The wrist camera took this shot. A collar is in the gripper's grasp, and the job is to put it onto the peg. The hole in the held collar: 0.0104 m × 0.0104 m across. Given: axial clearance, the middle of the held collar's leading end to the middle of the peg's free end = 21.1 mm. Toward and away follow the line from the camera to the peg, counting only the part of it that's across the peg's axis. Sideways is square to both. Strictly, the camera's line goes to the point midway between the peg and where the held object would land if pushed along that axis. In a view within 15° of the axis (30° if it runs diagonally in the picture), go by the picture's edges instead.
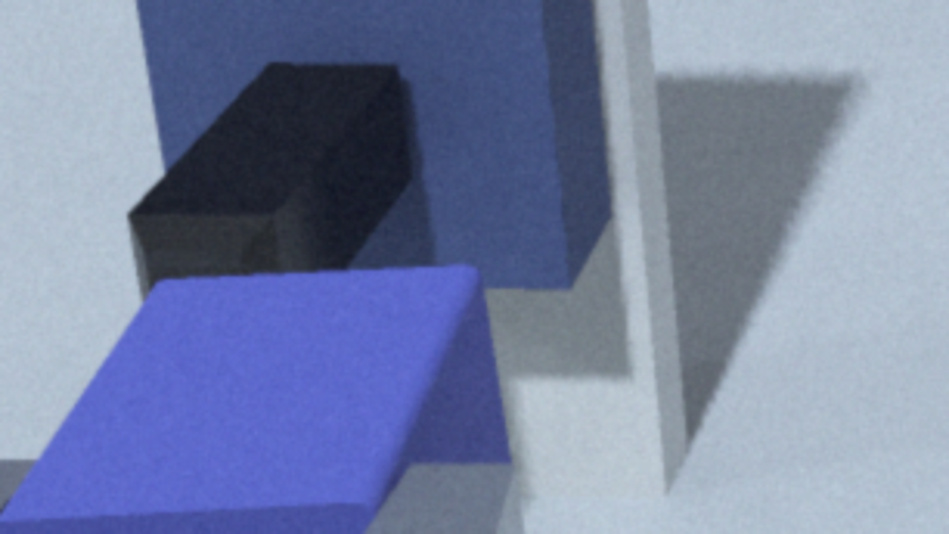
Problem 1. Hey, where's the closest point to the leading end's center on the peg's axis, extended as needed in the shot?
(29, 497)
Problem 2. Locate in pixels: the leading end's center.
(343, 402)
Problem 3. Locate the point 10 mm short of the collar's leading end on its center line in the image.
(282, 522)
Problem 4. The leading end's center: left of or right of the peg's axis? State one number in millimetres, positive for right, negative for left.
11
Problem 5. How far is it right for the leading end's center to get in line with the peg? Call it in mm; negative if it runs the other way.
-11
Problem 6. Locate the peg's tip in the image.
(198, 293)
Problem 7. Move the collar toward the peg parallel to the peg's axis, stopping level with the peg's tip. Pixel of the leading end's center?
(472, 207)
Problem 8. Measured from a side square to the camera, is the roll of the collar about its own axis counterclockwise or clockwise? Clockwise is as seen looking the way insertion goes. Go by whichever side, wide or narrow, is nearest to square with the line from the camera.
Counterclockwise
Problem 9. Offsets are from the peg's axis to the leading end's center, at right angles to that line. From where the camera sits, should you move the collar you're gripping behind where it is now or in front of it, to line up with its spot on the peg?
Behind
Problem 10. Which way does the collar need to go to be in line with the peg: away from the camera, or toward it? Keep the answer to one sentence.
It needs to go away from the camera.
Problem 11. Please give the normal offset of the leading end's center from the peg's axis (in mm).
20
